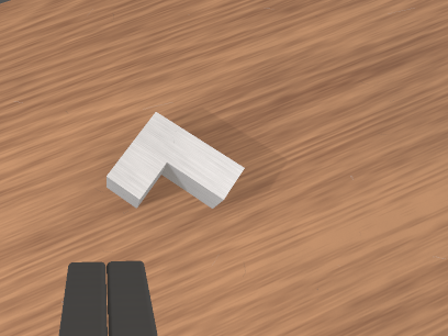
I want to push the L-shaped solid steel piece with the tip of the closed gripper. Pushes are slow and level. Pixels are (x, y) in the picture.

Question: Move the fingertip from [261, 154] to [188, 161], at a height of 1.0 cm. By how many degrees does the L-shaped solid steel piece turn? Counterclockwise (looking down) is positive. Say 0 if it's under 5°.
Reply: -15
